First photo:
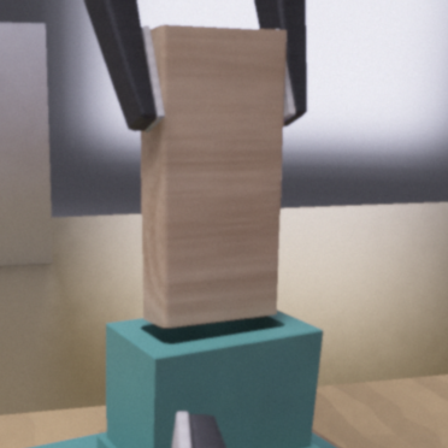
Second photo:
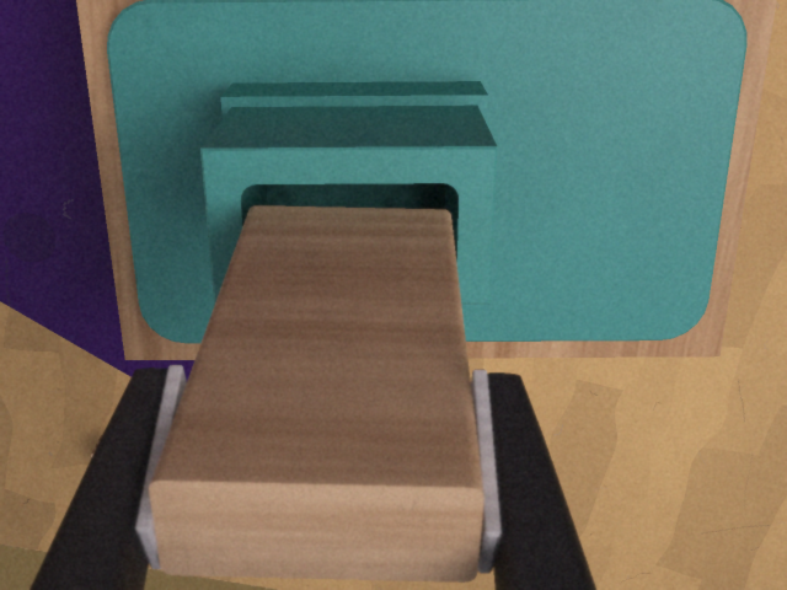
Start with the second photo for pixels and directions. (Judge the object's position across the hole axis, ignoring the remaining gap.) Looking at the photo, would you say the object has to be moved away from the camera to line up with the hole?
No

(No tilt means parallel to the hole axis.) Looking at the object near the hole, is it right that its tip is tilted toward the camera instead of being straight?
Yes

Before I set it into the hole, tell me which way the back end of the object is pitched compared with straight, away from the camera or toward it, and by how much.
Away from the camera by 6.1°
